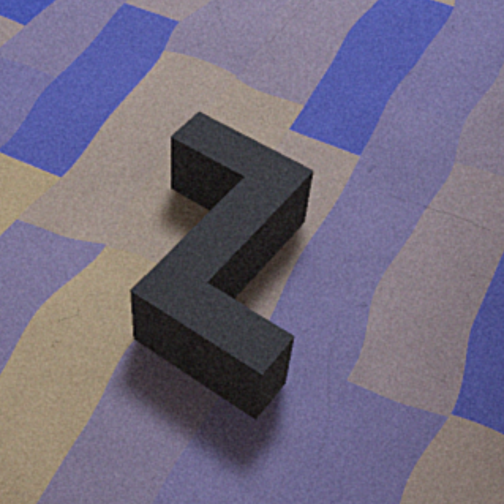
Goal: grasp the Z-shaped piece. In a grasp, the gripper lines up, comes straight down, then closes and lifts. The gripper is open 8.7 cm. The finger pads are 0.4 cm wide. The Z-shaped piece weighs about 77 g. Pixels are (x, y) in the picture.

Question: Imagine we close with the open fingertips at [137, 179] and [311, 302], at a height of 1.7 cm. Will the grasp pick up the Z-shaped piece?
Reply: Yes.
